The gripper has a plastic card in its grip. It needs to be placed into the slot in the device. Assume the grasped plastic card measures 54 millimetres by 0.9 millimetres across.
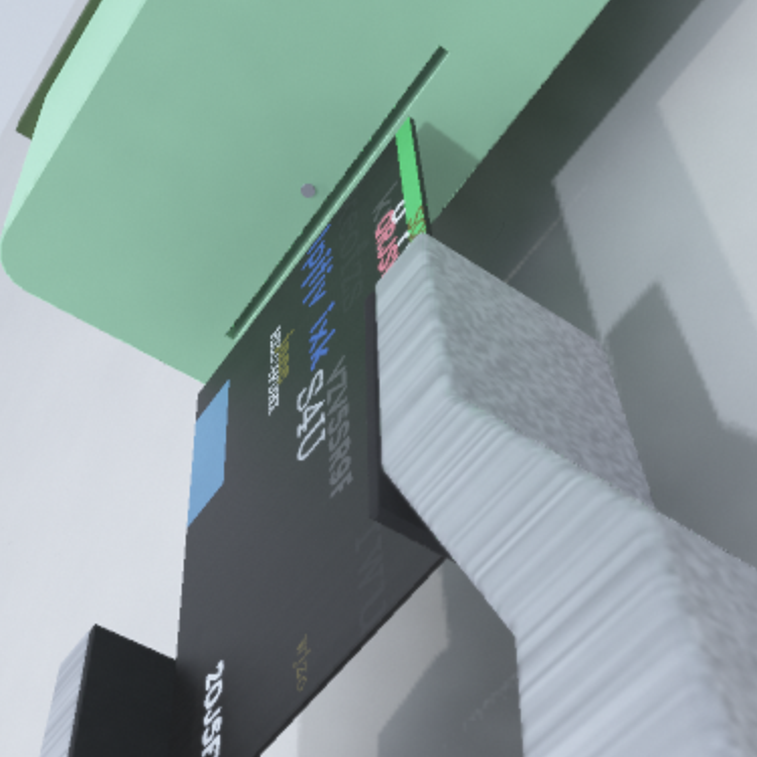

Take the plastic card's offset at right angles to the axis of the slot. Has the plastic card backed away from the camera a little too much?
Yes

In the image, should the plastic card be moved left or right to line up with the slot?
Right

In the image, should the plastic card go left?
No
